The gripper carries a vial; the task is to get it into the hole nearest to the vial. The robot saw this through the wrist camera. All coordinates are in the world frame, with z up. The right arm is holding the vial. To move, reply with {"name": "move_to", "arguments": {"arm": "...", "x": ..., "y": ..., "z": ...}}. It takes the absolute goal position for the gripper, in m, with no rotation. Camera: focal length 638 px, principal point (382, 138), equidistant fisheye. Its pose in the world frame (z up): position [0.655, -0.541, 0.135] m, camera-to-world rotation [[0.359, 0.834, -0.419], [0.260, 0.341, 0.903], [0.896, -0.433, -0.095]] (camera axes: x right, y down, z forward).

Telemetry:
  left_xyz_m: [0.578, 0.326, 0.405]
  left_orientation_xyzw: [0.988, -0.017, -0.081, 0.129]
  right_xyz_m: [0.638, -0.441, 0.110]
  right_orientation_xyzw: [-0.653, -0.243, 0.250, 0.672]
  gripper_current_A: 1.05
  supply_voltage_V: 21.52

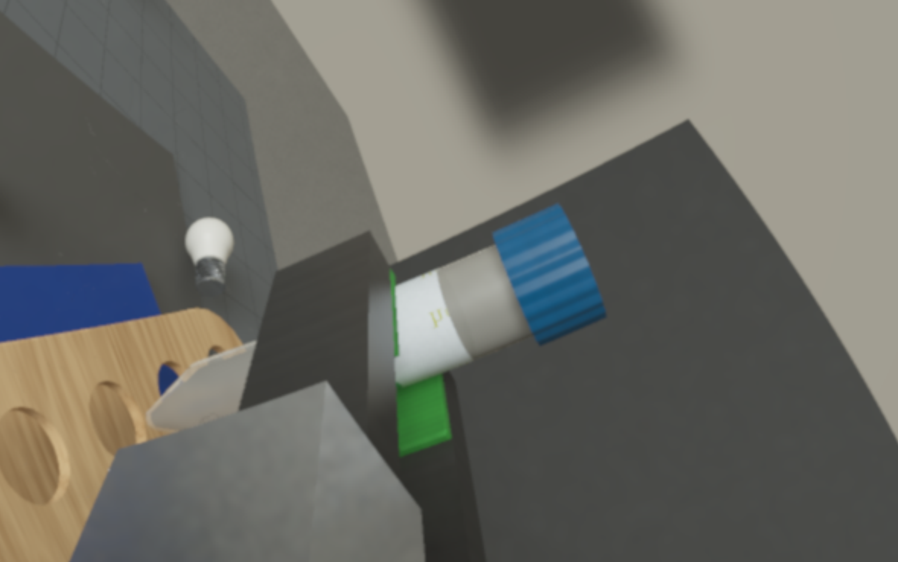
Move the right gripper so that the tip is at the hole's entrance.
{"name": "move_to", "arguments": {"arm": "right", "x": 0.636, "y": -0.441, "z": 0.102}}

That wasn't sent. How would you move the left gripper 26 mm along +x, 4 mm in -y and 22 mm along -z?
{"name": "move_to", "arguments": {"arm": "left", "x": 0.604, "y": 0.322, "z": 0.383}}

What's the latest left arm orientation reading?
[0.988, -0.017, -0.081, 0.129]
